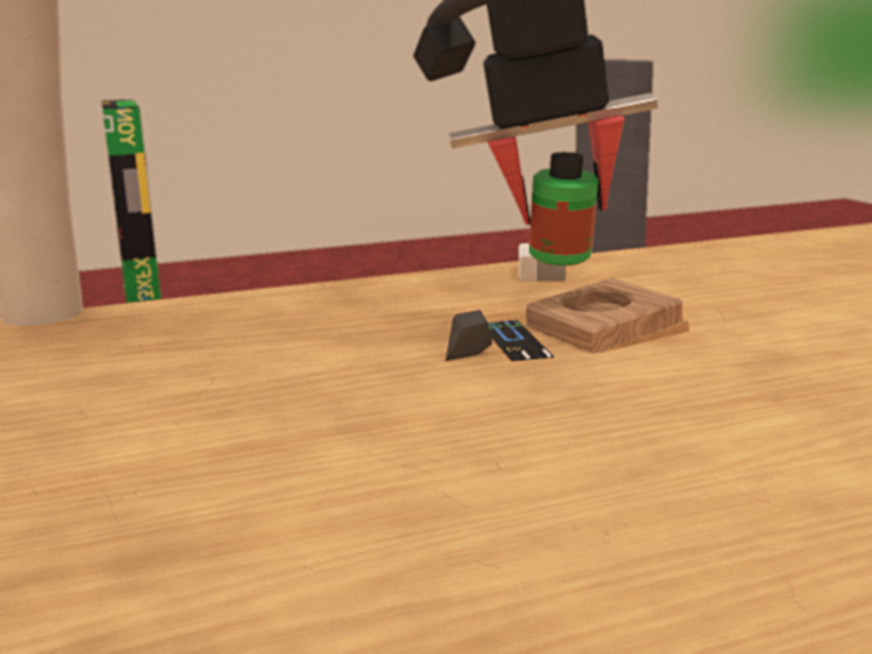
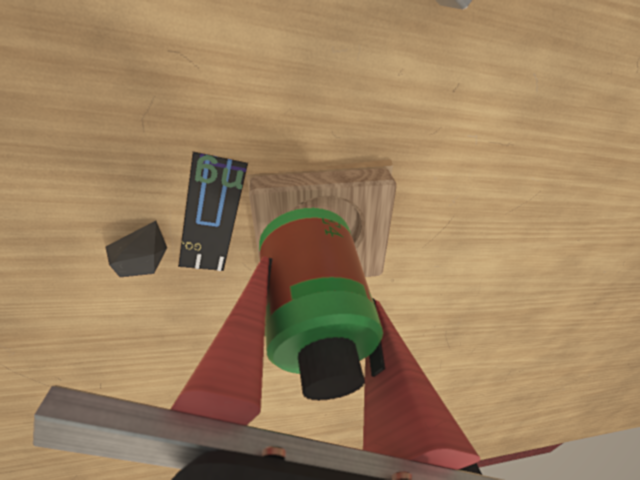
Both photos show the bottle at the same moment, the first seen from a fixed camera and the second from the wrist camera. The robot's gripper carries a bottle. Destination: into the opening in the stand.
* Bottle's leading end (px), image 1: x=559, y=255
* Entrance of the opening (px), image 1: x=596, y=299
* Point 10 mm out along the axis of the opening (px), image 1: x=596, y=284
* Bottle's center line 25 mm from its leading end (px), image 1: x=562, y=217
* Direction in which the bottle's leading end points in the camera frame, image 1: [-0.02, 0.91, 0.42]
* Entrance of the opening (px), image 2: x=324, y=232
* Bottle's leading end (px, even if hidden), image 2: x=304, y=239
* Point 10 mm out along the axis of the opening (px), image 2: x=326, y=244
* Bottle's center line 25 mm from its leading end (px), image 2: x=313, y=286
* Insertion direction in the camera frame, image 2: [-0.12, -0.62, 0.77]
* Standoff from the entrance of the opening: 28 mm
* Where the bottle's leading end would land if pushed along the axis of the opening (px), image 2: x=299, y=203
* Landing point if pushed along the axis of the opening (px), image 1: x=562, y=297
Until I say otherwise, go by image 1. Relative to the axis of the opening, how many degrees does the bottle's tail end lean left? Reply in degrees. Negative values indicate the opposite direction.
-7.1
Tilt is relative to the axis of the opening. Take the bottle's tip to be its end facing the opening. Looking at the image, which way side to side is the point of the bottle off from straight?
Left
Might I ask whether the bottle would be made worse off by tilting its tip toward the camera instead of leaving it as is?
No
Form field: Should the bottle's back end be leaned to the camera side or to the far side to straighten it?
The back end should be leaned 4.5° to the far side.
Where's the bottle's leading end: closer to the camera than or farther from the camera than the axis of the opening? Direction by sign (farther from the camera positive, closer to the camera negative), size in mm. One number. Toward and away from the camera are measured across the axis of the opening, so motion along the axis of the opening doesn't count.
+7
